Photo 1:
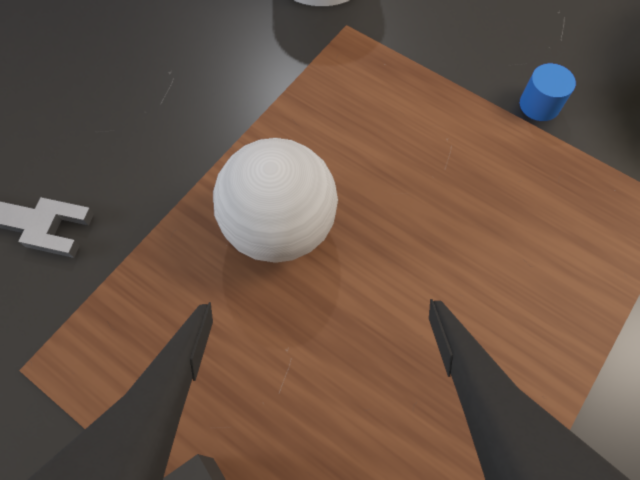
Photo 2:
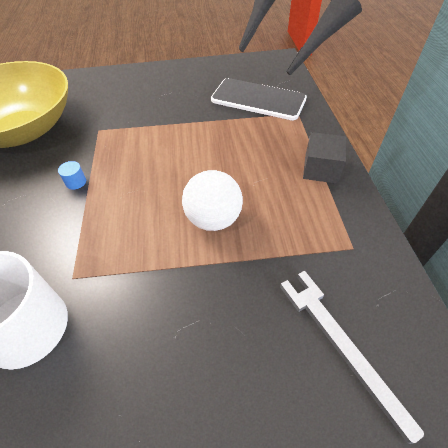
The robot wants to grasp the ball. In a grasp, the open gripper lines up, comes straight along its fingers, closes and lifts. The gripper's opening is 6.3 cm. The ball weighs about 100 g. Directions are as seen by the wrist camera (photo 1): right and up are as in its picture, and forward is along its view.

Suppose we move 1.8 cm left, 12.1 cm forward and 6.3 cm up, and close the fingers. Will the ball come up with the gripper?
No
